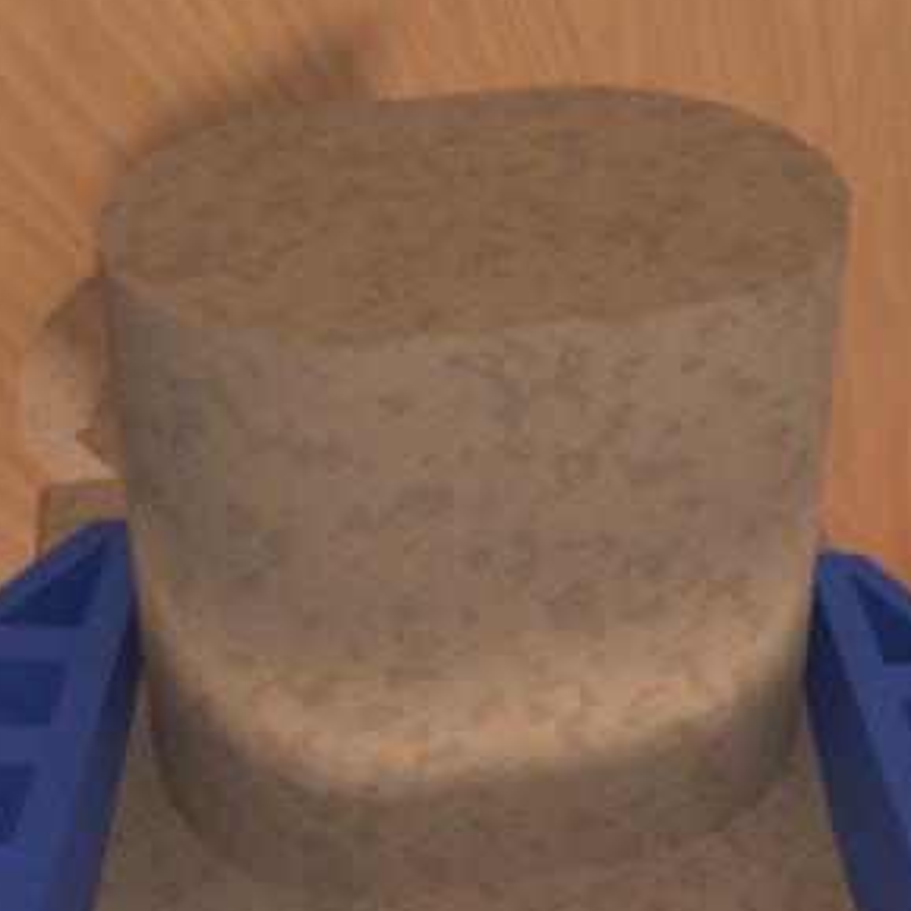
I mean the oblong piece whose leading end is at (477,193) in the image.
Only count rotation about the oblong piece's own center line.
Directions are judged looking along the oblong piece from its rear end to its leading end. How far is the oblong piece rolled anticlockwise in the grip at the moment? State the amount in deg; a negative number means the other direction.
-11
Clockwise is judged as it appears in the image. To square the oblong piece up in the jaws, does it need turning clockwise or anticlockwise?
Clockwise
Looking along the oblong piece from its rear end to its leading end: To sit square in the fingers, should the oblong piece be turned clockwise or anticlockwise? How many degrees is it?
11° anticlockwise
